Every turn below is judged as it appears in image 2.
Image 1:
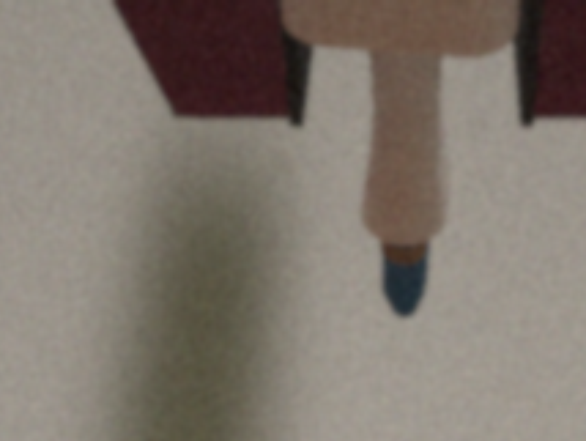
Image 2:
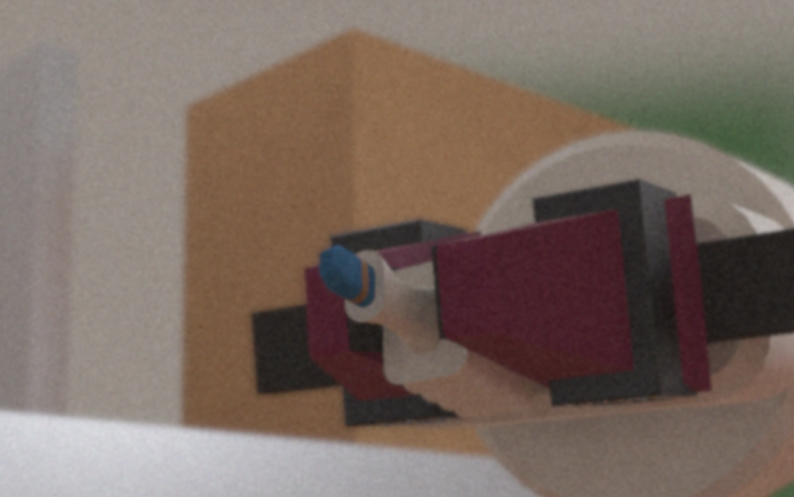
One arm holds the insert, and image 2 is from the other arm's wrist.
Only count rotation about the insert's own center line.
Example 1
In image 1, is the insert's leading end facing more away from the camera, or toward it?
Away
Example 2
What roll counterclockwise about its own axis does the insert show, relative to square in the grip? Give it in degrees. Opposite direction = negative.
4
